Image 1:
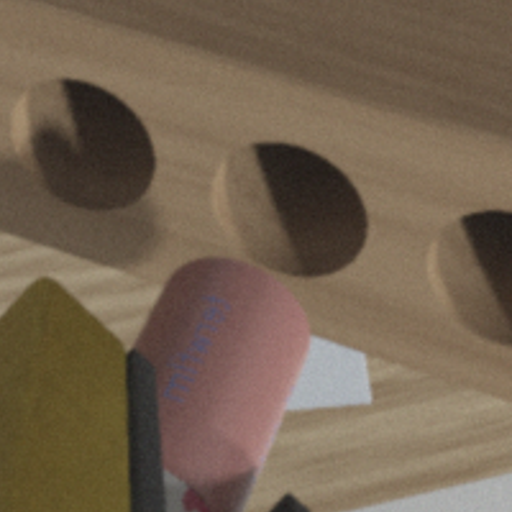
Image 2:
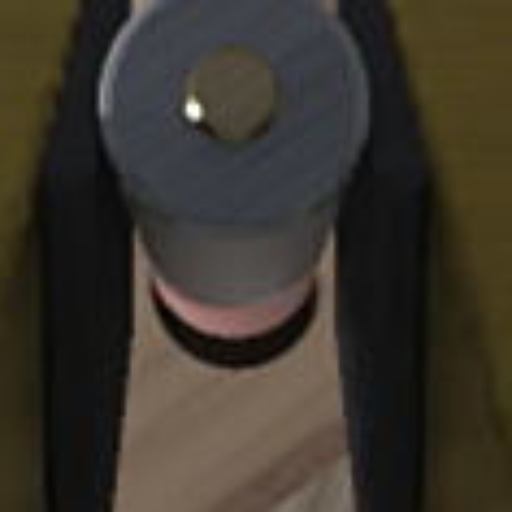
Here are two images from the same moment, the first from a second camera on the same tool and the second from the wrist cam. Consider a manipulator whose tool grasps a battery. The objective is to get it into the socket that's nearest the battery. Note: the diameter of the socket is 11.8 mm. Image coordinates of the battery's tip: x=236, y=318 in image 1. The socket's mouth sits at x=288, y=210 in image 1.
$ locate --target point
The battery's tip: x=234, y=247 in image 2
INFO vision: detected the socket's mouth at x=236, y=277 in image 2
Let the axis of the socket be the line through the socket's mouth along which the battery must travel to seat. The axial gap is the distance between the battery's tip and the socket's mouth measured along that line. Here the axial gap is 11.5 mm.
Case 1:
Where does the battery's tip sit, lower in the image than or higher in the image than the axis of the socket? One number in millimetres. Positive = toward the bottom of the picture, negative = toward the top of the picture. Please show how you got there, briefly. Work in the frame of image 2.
Tip at x=234, y=247, socket at x=236, y=277
Gap along the axis ≈ 11.5 mm
Pushed straight in, it lands at x=234, y=269
Its miss has a component of 8.3 px toward the top of the picture
Scale that way ≈ 15.43 px/mm
Offset = 8.3 / 15.43 = 0.5 mm
Answer: -0.5
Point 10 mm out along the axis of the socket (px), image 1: x=246, y=298
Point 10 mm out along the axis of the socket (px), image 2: x=236, y=259
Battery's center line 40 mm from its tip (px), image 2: x=234, y=119
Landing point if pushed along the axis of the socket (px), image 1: x=285, y=215
